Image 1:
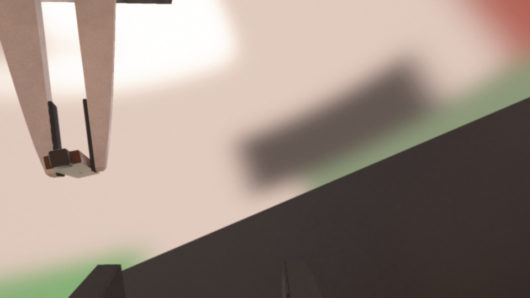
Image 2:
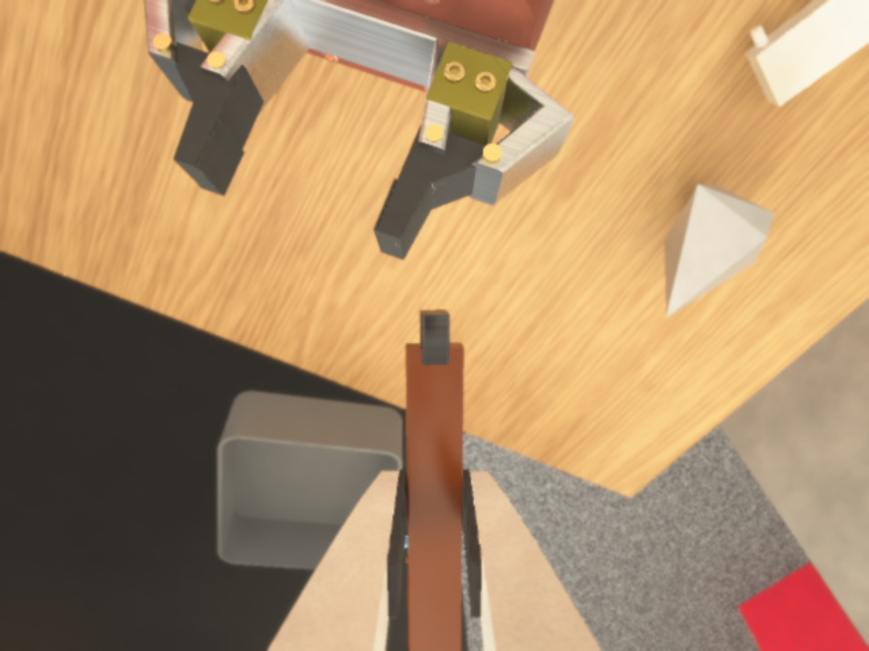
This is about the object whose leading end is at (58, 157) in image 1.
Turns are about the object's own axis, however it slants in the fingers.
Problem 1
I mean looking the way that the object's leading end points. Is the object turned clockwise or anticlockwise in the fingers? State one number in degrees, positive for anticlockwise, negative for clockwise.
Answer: -5

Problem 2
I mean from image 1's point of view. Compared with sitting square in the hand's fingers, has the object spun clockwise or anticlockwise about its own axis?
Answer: anticlockwise

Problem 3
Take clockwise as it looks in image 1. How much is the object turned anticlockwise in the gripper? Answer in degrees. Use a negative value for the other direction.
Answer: 5

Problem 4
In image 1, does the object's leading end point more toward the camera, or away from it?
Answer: toward
